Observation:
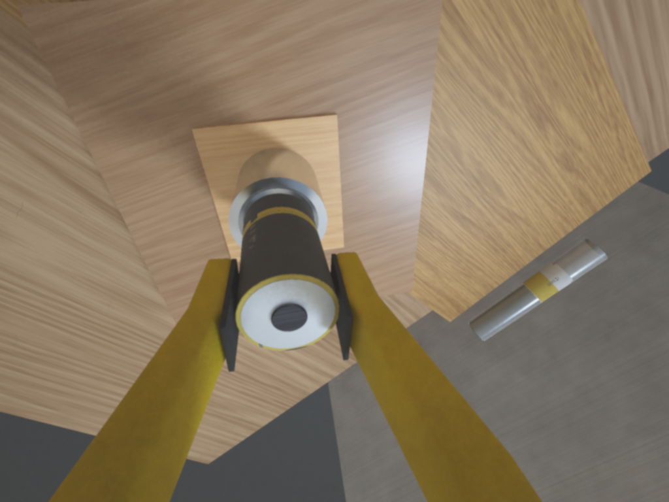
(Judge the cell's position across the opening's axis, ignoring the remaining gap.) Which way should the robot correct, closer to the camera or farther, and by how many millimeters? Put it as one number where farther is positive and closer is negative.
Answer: +2.9 mm
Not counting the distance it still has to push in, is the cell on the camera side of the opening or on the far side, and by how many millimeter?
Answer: On the camera side, 2.9 mm.
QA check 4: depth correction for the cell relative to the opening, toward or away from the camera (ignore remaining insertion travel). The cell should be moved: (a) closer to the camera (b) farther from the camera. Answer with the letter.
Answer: b
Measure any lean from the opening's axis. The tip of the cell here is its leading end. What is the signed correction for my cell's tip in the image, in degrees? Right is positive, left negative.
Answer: 2°
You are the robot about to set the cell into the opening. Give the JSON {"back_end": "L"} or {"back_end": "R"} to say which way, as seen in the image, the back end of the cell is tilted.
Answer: {"back_end": "R"}
